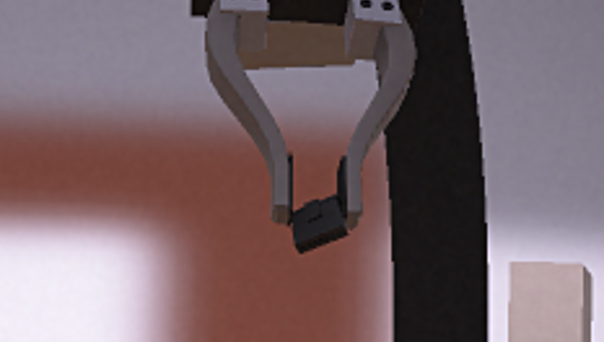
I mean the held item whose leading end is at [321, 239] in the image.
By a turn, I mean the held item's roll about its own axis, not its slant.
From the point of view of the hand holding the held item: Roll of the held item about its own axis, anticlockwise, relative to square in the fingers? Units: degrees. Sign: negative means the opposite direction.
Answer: -30

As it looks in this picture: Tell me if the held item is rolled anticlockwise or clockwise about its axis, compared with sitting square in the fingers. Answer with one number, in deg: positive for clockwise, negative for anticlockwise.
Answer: -30

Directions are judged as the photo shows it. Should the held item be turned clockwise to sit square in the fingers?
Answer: Yes
